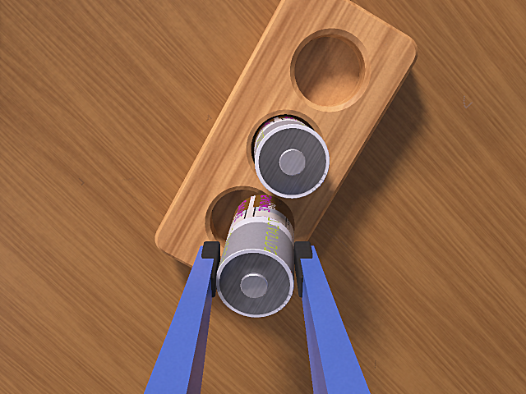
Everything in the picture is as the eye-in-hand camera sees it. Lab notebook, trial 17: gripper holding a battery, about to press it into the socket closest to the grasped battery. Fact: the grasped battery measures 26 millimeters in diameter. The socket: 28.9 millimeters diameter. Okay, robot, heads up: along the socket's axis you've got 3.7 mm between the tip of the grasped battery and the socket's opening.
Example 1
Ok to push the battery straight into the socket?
No. Tilt the battery's tail end 4.6° right and 8.9° up in the image, pivoting on its tip. Move the battery 8.7 mm left and 1.2 mm down in the image. Then guide it straight in.

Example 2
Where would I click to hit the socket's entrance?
(243, 223)

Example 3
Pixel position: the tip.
(263, 223)

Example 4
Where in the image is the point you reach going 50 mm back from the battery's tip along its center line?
(254, 284)

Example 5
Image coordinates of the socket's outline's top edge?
(242, 190)

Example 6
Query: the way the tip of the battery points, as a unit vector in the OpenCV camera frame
[0.07, -0.35, 0.93]

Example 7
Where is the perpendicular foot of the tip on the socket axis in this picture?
(242, 225)

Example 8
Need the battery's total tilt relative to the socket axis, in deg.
10.0°

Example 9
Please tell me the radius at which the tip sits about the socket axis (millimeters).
8.8 mm
